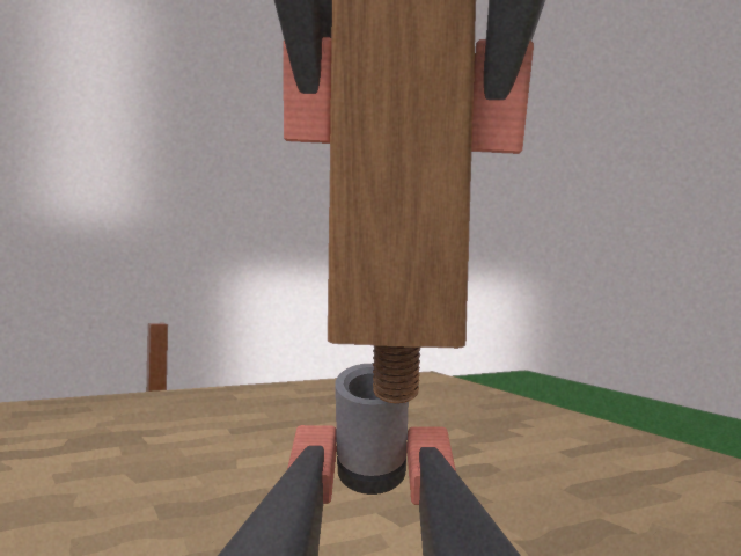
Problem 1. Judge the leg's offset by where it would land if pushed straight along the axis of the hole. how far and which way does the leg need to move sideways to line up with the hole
5.1 mm left
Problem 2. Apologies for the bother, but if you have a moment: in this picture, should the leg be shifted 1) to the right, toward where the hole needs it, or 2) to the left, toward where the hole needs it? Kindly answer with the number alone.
2
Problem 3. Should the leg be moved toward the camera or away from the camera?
away from the camera
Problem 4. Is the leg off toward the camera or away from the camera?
toward the camera
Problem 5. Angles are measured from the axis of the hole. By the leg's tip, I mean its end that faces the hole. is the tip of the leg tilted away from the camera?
no
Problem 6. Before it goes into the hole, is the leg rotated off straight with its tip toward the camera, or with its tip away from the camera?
It's rotated with its tip toward the camera.
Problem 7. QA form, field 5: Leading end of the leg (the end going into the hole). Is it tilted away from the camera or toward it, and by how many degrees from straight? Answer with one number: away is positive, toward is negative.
-2°
